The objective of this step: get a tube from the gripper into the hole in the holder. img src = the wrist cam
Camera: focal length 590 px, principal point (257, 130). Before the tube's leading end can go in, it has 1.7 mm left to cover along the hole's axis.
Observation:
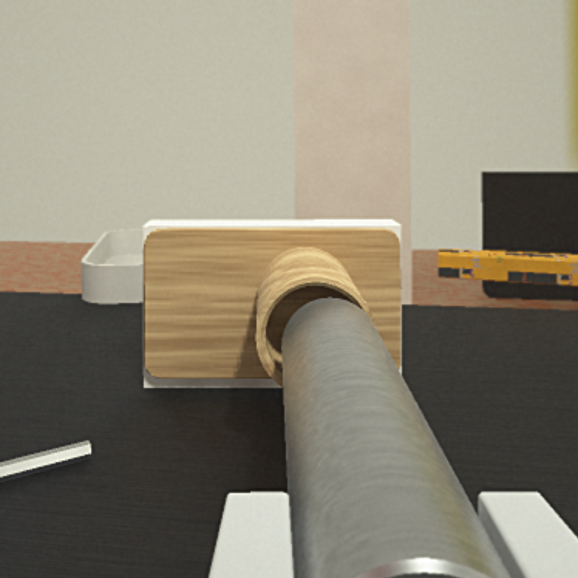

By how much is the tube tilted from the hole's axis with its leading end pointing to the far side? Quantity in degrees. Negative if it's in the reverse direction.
0
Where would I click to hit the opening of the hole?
(316, 337)
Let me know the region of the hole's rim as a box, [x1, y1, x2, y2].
[265, 287, 366, 388]
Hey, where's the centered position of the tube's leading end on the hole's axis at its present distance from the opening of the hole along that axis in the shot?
(316, 339)
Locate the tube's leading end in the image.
(330, 346)
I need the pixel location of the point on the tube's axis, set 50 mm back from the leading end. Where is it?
(352, 428)
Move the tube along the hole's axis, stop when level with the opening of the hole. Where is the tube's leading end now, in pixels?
(329, 344)
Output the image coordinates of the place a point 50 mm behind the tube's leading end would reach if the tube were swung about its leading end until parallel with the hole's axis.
(355, 428)
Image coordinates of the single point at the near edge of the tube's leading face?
(317, 299)
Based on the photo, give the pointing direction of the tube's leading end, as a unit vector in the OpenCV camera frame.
[0.03, 0.01, 1.00]
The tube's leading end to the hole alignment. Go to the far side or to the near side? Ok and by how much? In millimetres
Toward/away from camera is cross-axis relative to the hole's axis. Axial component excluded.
near side, 3.3 mm
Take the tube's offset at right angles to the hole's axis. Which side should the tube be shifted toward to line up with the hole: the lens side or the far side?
the lens side
